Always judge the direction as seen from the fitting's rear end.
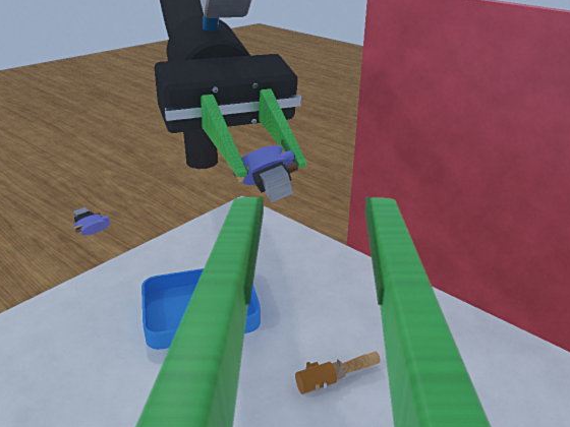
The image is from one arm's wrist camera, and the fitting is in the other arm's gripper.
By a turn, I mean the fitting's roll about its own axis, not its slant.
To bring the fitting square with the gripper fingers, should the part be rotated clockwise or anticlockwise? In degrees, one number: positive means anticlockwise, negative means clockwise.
+15

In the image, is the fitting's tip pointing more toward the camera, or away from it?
Toward
